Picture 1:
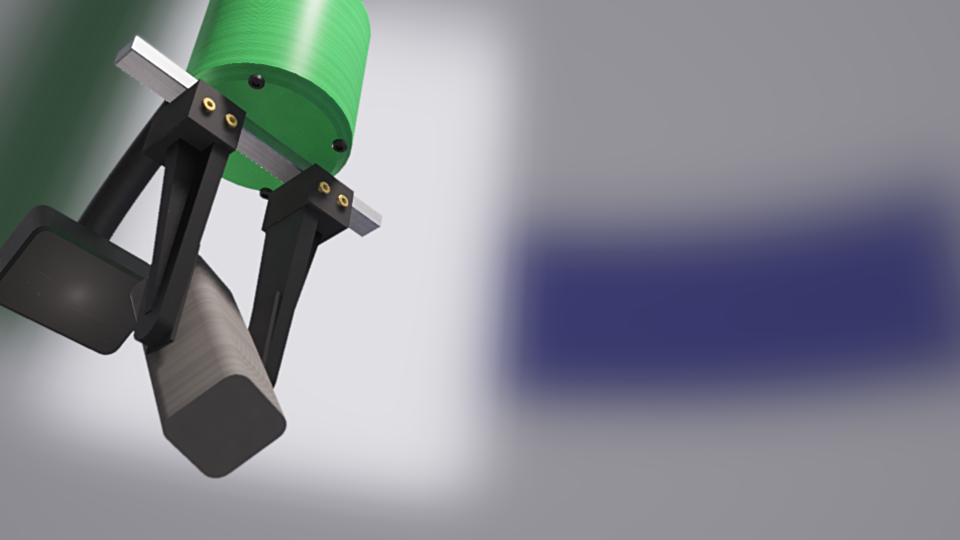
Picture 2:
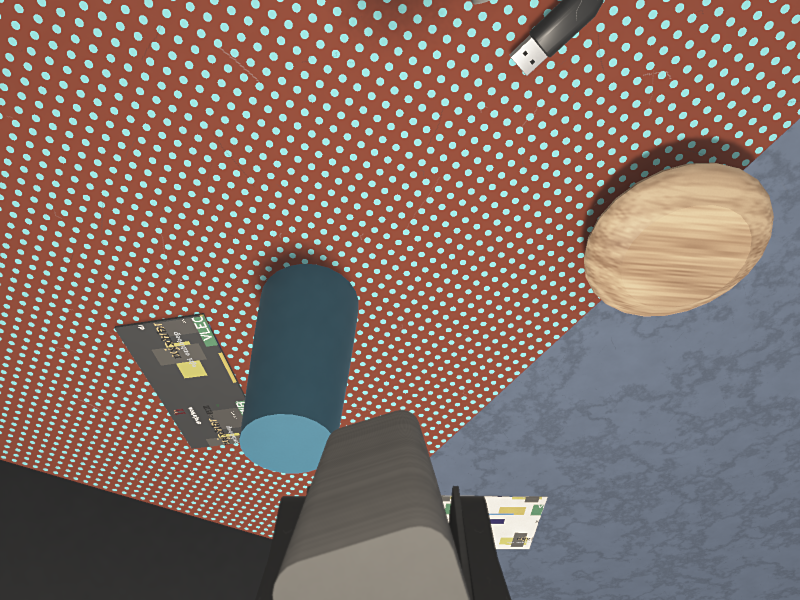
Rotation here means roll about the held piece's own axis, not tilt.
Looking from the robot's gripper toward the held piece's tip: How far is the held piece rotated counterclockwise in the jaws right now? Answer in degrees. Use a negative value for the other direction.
17
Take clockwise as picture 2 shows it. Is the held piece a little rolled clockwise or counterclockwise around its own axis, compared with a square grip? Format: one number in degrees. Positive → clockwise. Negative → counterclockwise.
-17
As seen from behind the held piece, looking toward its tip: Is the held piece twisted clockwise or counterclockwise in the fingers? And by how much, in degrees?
counterclockwise, 17°
